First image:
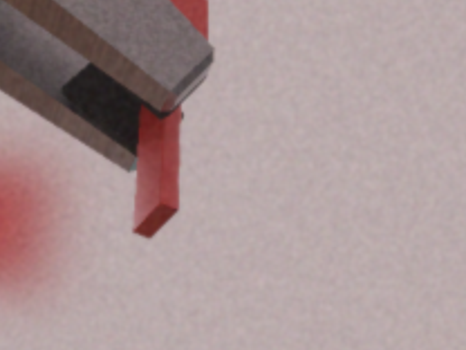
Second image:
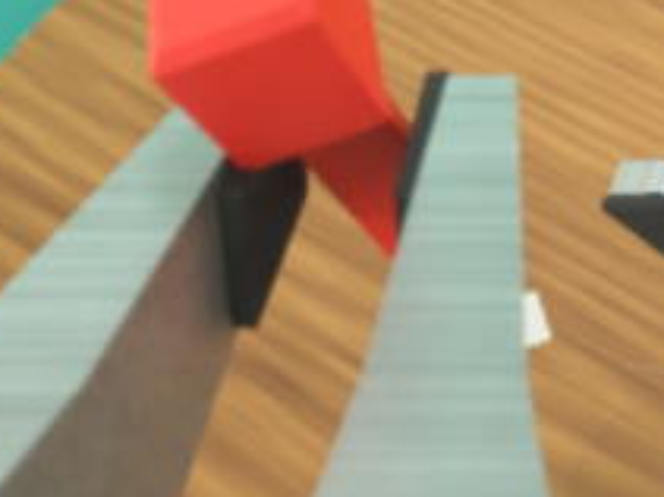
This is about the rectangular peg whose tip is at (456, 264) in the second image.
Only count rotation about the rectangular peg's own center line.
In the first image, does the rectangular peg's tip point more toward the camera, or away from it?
Toward
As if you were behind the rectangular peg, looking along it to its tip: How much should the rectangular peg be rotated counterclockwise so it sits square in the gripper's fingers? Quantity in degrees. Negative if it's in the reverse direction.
-15
